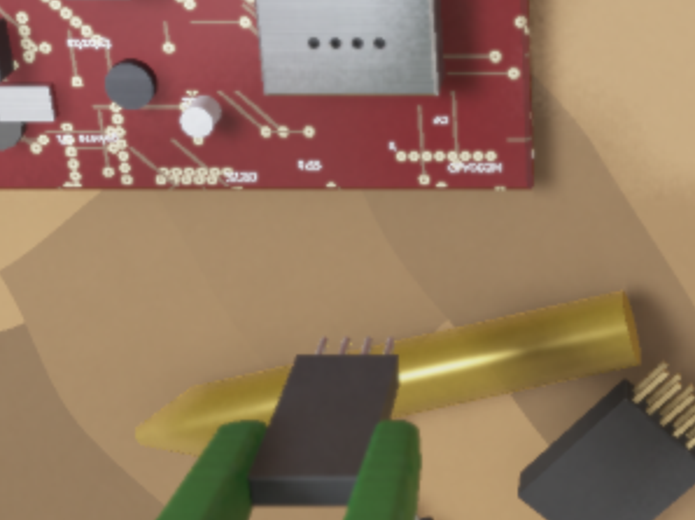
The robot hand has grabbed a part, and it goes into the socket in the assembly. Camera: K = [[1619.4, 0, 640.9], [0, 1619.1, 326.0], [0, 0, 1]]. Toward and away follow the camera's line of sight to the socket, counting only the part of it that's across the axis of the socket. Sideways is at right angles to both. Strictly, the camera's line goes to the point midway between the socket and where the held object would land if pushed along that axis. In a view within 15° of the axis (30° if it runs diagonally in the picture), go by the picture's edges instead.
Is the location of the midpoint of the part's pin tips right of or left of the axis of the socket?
Right
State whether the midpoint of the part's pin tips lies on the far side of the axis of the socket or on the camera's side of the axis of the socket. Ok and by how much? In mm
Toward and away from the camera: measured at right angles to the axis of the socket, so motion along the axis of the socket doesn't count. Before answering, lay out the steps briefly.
Tip at [358, 340], socket at [346, 43]
Gap along the axis ≈ 18.0 mm
Pushed straight in, it lands at [380, 274]
Its miss has a component of 198.0 px away from the camera
Scale that way ≈ 7.67 px/mm
Offset = 198.0 / 7.67 = 25.8 mm
Answer: Far side, 25.8 mm
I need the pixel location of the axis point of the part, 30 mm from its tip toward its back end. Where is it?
[311, 480]
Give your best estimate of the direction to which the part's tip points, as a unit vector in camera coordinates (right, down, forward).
[0.00, -0.45, 0.89]
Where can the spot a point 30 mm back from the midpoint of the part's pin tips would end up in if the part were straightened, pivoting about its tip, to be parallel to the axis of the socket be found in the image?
[310, 480]
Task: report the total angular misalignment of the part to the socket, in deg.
0°
